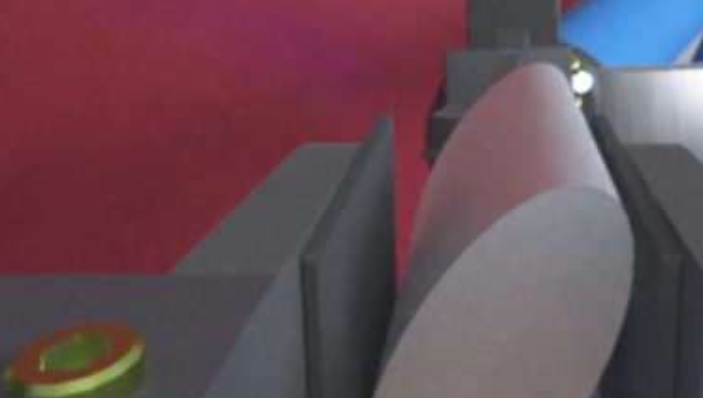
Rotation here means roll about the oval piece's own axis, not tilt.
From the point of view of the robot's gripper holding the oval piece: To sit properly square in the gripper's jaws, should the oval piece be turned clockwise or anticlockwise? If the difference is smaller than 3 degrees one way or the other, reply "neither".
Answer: Anticlockwise
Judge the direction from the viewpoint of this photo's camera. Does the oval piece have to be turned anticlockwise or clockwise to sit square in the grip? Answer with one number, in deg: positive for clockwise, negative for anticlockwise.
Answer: -28.6
